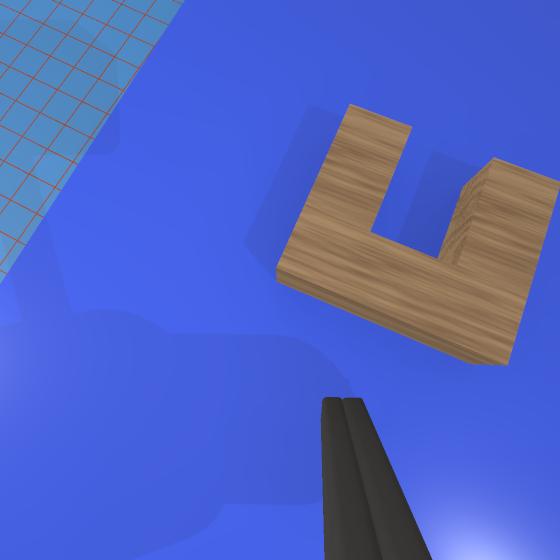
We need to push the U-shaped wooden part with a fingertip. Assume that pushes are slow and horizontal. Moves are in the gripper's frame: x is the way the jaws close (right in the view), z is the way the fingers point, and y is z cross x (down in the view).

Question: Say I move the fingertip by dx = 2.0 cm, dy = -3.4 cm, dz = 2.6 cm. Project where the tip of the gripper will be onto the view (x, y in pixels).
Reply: (395, 279)

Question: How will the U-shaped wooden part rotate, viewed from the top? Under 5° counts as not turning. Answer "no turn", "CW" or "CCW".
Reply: no turn

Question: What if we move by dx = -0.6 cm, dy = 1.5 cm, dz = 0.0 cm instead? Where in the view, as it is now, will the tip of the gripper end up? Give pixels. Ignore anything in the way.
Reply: (318, 439)

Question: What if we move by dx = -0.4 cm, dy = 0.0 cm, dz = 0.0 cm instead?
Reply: (327, 407)

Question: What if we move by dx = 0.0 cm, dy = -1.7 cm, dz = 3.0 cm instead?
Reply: (333, 314)
